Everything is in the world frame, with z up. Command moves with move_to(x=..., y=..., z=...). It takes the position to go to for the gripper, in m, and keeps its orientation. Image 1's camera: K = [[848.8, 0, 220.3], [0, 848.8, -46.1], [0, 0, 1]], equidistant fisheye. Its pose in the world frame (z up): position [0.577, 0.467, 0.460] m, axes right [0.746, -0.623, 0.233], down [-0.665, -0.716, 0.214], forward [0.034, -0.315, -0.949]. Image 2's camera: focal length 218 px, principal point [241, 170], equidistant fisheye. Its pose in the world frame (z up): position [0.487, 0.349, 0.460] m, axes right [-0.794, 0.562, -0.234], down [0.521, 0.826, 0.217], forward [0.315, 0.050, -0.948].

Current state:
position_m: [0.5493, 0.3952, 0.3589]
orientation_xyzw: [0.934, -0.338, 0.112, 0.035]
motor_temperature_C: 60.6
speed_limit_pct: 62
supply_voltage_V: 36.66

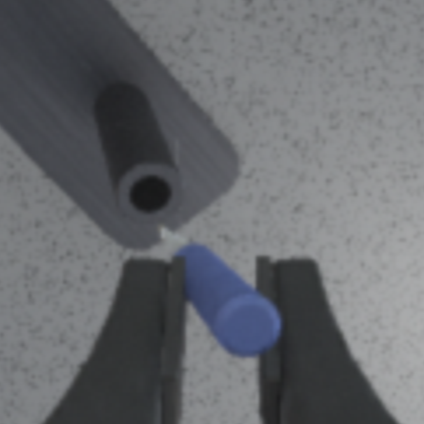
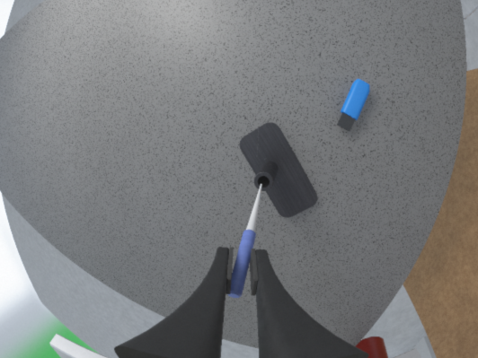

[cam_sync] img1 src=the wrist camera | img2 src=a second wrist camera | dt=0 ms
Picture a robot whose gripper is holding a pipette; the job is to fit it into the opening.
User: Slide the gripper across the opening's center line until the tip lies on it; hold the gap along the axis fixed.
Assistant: move_to(x=0.5502, y=0.3964, z=0.3589)
